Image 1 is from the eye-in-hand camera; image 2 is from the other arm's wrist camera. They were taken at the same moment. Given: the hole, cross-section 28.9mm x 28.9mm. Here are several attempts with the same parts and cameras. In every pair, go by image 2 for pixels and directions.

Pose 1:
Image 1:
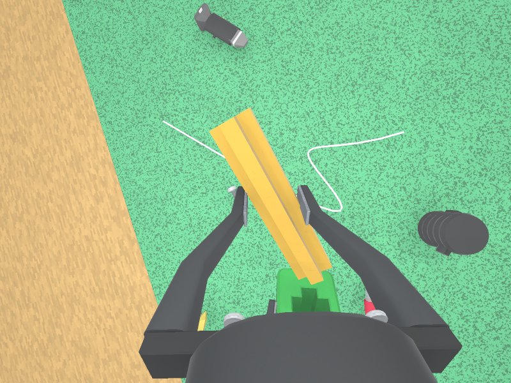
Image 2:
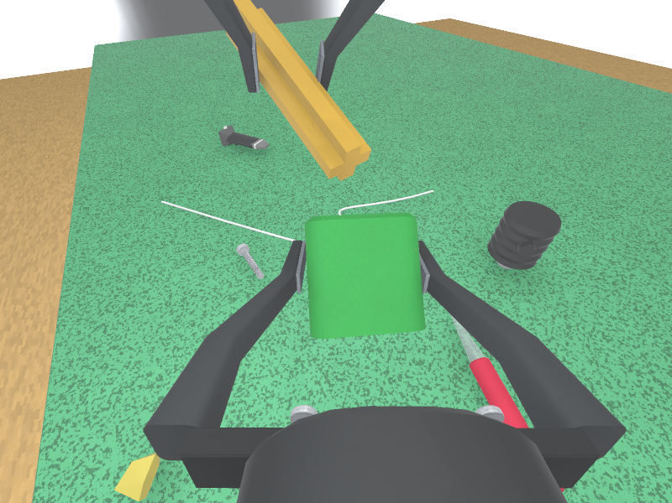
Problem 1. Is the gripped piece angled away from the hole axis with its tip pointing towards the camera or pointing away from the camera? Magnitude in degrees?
7° towards

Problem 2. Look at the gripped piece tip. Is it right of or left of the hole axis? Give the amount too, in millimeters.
2 mm left

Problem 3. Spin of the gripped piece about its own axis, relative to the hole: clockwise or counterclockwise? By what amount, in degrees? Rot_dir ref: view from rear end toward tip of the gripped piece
5° counterclockwise

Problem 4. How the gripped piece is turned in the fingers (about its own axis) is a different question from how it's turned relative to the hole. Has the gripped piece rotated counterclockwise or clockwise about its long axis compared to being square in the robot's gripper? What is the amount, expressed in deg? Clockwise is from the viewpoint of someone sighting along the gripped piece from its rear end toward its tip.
4° clockwise

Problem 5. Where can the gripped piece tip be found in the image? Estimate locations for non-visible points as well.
(350, 164)

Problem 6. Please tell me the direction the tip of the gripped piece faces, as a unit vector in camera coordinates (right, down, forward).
[0.54, 0.81, -0.22]

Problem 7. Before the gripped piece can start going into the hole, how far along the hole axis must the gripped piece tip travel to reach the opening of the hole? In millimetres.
33 mm

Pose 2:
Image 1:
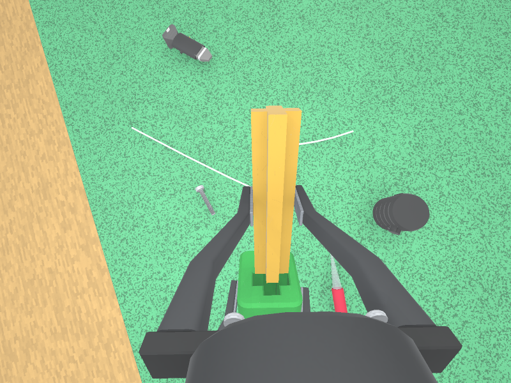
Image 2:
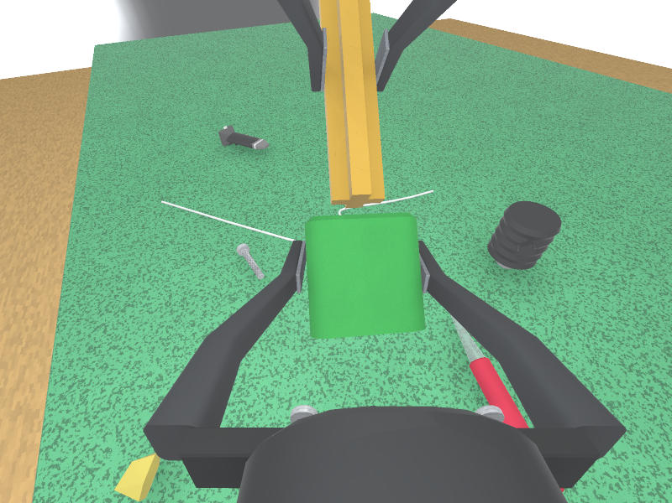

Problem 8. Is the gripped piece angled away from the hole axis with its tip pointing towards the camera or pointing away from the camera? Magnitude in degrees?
0°

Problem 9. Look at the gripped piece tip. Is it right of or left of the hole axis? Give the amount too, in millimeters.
0 mm

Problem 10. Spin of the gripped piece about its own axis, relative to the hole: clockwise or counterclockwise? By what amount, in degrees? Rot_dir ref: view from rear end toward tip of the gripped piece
0°

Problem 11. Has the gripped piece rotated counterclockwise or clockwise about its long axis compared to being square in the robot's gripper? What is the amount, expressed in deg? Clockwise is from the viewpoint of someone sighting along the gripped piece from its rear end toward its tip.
0°

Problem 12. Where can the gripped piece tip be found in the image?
(357, 201)

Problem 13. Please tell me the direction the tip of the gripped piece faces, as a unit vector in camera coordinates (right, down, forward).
[0.06, 0.99, -0.08]

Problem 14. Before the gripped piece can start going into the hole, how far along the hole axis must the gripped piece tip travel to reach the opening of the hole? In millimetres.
11 mm

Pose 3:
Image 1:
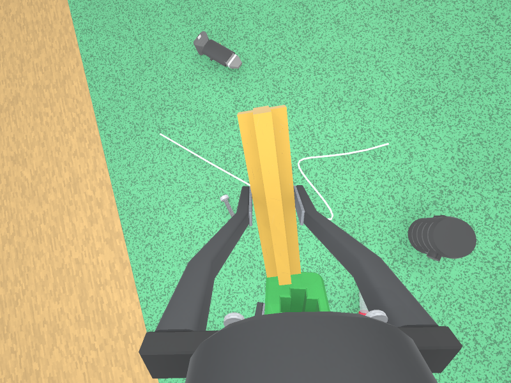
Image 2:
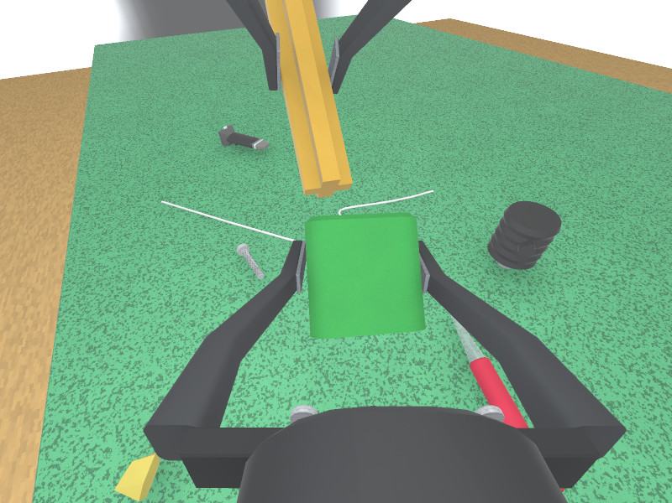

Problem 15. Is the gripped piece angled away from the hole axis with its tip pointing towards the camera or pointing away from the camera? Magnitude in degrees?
1° towards

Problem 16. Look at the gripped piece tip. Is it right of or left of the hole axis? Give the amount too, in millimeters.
15 mm left

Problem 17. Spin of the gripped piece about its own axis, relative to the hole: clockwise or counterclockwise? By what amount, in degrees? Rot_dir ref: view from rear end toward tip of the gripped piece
5° counterclockwise

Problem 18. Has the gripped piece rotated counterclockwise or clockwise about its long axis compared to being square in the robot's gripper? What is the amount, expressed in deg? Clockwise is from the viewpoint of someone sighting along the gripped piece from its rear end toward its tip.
0°

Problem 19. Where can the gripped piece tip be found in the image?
(328, 189)

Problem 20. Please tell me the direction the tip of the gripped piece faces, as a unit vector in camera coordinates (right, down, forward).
[0.20, 0.97, -0.10]

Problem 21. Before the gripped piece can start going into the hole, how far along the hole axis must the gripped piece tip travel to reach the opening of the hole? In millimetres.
21 mm

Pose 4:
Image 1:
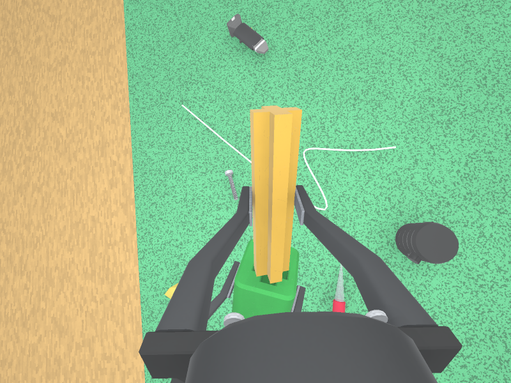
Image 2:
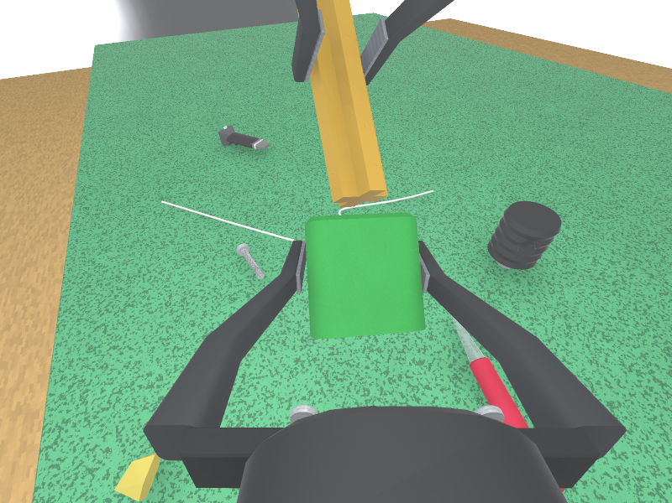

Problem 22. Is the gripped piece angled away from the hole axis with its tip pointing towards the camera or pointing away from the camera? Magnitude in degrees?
1° away

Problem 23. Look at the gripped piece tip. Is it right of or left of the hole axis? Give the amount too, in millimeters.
2 mm right

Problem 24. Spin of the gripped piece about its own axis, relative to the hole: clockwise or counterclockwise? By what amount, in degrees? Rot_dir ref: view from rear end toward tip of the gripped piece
25° counterclockwise

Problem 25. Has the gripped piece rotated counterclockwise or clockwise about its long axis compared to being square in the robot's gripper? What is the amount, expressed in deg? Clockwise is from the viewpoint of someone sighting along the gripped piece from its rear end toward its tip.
12° counterclockwise

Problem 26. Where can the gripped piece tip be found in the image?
(361, 199)

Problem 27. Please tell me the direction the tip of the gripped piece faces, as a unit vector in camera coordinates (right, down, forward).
[0.18, 0.98, -0.07]

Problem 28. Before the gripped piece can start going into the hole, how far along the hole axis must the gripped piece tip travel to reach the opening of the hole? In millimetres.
10 mm

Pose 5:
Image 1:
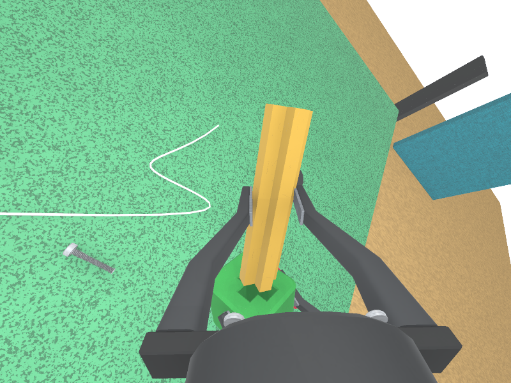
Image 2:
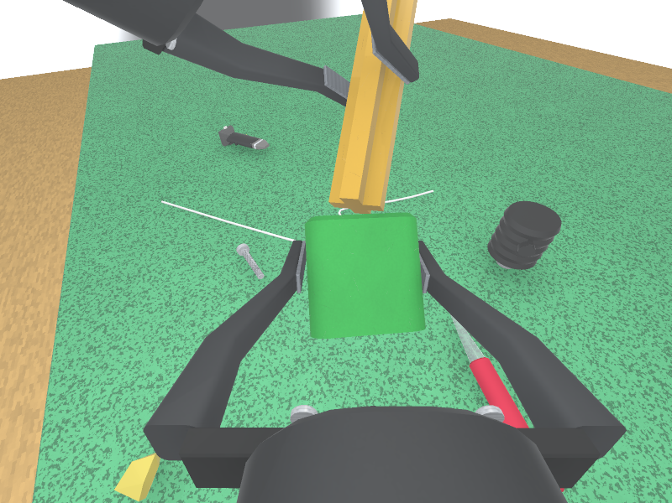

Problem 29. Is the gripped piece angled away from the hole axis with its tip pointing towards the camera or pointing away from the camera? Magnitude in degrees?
2° towards

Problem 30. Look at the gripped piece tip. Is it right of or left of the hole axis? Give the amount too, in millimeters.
1 mm left

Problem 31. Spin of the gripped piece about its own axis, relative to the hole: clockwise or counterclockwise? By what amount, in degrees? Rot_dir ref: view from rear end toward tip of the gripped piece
24° clockwise

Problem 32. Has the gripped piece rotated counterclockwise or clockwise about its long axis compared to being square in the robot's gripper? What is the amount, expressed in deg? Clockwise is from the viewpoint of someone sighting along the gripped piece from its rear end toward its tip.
23° counterclockwise

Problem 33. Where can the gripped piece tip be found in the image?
(356, 206)

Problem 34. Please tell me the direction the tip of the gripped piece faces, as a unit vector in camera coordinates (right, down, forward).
[-0.17, 0.98, -0.10]

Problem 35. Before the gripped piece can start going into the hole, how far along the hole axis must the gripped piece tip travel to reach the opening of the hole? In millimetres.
8 mm
